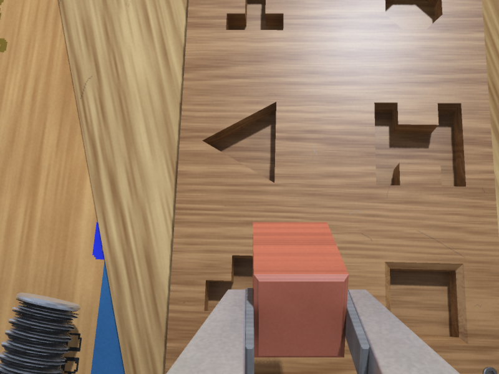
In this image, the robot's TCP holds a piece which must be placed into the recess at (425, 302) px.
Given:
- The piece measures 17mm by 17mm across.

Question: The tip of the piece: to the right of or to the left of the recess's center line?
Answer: Left
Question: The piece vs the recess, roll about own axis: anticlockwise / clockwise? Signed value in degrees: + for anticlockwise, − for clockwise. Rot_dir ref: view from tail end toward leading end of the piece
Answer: 1
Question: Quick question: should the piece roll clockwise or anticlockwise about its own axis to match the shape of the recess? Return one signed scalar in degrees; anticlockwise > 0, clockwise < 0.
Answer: -1
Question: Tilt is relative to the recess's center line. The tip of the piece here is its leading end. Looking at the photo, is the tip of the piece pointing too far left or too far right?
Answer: It's pointing too far left.
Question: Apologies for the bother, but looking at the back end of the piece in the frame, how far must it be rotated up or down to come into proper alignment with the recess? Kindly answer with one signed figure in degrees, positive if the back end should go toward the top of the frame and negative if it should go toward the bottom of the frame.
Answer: +29°
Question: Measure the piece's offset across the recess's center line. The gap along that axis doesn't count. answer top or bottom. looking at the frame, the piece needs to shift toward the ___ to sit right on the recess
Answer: bottom
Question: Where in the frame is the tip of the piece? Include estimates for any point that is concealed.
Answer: [288, 254]
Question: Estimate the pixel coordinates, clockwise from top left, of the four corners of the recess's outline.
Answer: [391, 268], [457, 269], [461, 337], [392, 335]
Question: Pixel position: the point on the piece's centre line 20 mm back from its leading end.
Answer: [295, 293]
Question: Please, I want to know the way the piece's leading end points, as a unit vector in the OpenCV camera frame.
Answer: [0.00, -0.27, 0.96]
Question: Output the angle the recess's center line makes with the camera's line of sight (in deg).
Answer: 15
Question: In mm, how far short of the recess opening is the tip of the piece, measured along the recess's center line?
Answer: Can't tell exactly from nearly end-on: probably 28 to 47 mm. A look from the side would settle it.
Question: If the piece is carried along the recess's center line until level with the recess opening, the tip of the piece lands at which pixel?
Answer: [286, 268]
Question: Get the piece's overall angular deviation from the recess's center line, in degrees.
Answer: 29
